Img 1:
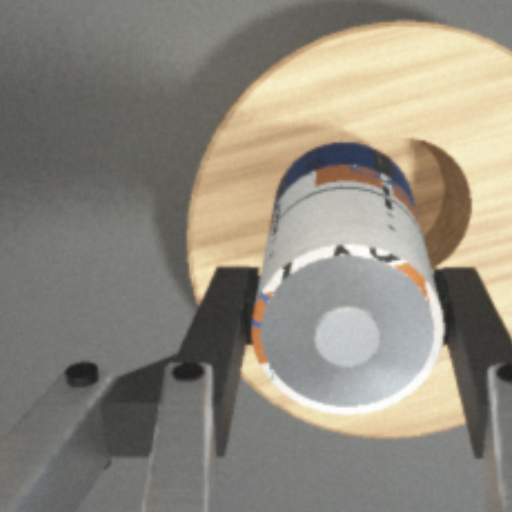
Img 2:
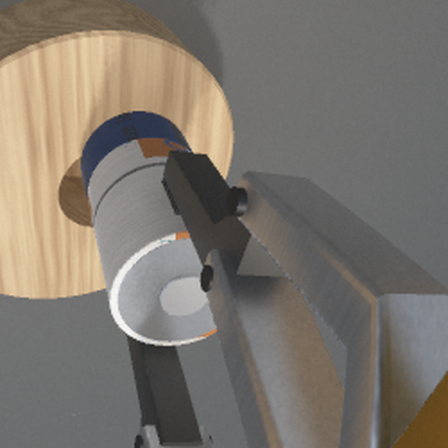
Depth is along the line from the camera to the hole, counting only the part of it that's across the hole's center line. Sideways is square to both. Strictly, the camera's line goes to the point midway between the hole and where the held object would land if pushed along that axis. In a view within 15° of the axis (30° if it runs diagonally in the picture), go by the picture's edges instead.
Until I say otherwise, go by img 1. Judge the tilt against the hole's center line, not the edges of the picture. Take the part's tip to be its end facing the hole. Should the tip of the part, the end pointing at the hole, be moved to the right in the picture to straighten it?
No
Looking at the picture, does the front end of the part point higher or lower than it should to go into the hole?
higher
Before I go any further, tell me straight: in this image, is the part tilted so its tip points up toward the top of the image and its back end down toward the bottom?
Yes
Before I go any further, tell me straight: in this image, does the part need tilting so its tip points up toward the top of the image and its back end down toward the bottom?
No
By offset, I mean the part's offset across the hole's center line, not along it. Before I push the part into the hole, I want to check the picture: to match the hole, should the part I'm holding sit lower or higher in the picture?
lower
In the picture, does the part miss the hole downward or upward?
It misses upward in the picture.
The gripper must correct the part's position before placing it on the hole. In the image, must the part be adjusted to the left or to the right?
To the right
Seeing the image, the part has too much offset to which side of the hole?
The left
